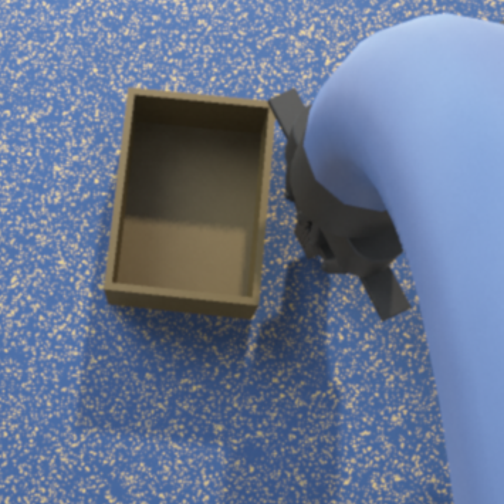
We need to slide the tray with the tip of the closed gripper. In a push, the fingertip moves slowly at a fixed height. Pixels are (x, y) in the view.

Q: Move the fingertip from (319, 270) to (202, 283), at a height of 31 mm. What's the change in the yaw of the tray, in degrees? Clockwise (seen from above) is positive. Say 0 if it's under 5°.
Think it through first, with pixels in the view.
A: In the view, it goes mostly left.
The center of mass is at (190, 207). Projected to the push's height, it's at (191, 201).
The push's line passes below the center of mass.
Pushing left, below the center of mass, turns it clockwise.
Answer: 31
